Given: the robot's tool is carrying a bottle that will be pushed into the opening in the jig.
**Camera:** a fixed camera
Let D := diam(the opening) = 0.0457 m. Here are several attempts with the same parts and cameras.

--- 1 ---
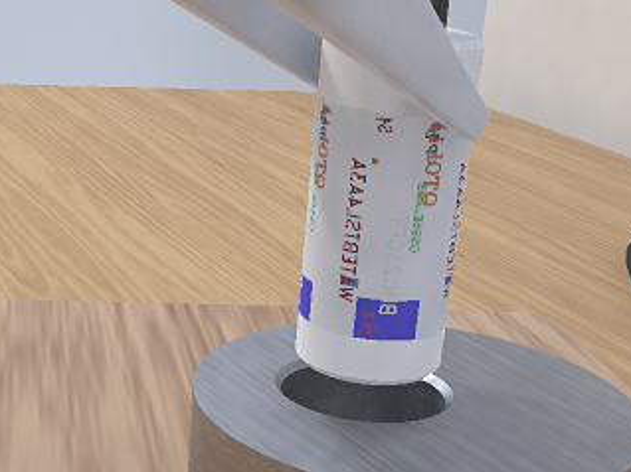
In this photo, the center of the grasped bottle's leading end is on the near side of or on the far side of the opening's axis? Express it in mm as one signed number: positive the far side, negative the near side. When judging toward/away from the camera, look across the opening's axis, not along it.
0.0
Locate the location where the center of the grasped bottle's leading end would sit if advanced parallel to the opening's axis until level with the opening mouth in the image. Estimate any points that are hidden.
[364, 386]
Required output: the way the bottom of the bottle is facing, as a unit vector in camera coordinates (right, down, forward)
[-0.10, 0.90, 0.43]

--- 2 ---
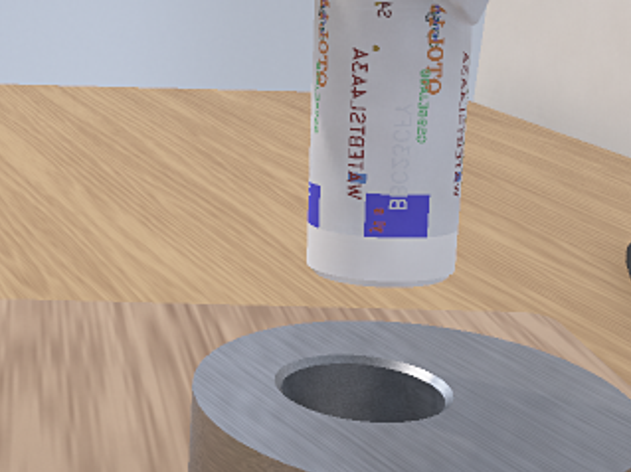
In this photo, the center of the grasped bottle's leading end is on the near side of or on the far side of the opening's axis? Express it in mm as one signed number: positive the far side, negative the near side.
4.2
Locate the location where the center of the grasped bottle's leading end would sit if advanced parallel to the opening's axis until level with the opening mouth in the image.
[367, 381]
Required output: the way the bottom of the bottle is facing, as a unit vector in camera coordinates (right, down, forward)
[-0.05, 0.93, 0.36]

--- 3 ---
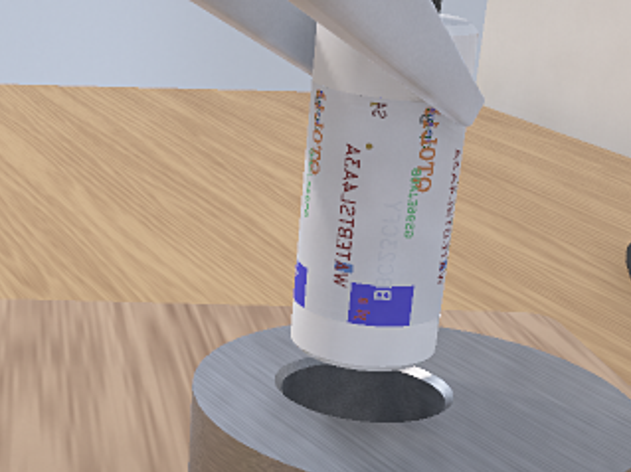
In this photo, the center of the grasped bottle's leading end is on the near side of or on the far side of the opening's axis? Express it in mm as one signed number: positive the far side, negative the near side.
1.9
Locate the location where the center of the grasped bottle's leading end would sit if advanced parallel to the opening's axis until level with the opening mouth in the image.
[358, 383]
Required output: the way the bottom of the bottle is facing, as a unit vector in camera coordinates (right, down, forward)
[-0.10, 0.90, 0.43]

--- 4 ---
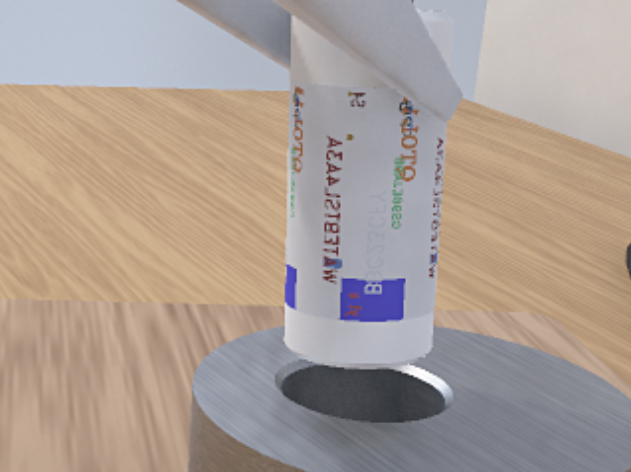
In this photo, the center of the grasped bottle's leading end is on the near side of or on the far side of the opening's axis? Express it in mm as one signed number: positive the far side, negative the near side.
-3.4
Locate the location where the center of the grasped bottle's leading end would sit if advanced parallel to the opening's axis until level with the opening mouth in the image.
[353, 389]
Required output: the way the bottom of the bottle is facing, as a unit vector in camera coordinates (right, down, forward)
[-0.04, 0.93, 0.36]

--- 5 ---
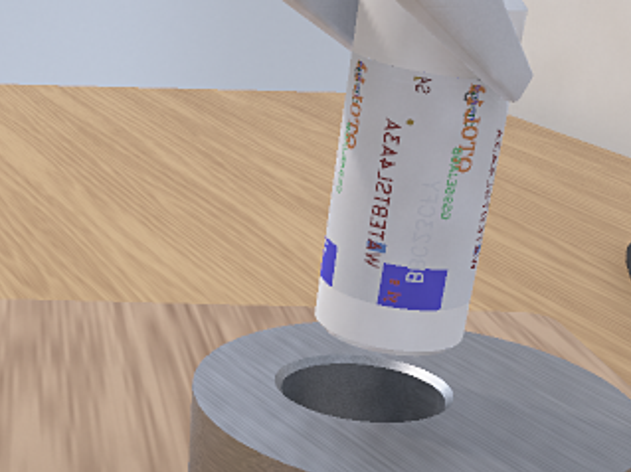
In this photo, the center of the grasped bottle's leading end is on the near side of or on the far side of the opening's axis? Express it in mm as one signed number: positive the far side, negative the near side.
-5.6
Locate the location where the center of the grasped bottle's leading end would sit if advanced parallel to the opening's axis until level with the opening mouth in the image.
[380, 395]
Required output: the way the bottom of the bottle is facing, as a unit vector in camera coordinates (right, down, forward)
[-0.15, 0.89, 0.44]
